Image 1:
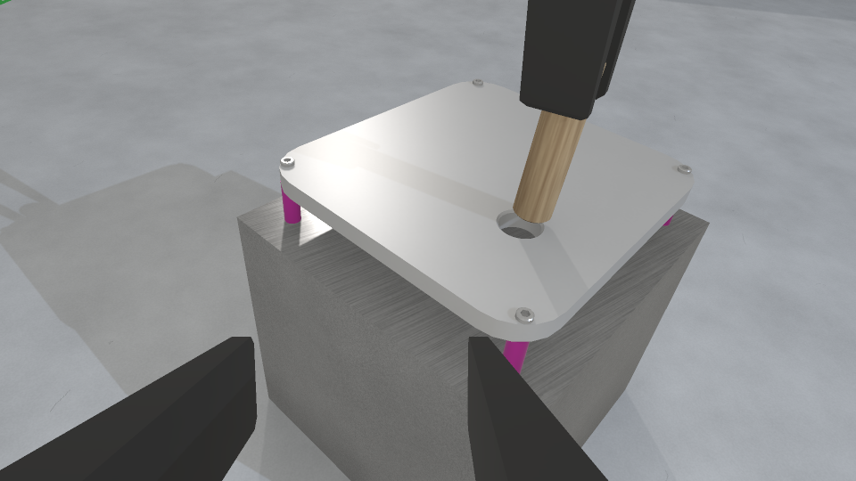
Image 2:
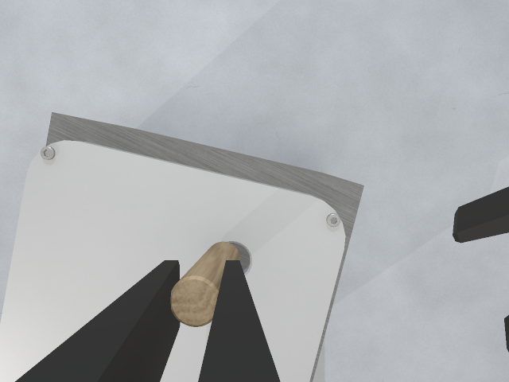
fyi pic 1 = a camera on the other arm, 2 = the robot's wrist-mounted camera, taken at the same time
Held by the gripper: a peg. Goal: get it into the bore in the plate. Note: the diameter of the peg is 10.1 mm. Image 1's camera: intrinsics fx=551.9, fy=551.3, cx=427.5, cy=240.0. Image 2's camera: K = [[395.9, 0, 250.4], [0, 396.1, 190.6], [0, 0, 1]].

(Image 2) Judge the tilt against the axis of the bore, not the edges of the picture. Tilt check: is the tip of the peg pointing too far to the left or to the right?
right
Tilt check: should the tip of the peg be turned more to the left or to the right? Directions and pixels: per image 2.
left
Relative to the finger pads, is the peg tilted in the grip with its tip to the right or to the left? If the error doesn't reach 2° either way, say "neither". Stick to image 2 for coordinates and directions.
Right
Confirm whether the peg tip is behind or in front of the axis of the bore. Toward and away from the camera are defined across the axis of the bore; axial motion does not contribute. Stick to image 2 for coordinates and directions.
In front
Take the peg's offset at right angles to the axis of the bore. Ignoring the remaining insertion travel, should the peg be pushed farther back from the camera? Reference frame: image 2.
Yes.
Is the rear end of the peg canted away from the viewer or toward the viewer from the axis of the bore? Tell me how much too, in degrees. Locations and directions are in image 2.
Toward, 2°
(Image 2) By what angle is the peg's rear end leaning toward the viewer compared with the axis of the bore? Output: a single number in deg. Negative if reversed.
2
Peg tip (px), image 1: (531, 212)
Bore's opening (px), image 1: (520, 223)
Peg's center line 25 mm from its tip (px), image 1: (560, 124)
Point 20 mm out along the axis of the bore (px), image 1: (535, 156)
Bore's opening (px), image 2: (231, 261)
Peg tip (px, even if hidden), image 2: (223, 258)
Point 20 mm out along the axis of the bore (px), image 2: (226, 282)
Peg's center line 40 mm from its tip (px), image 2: (195, 300)
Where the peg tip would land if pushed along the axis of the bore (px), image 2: (224, 255)
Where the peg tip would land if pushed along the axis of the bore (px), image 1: (529, 221)
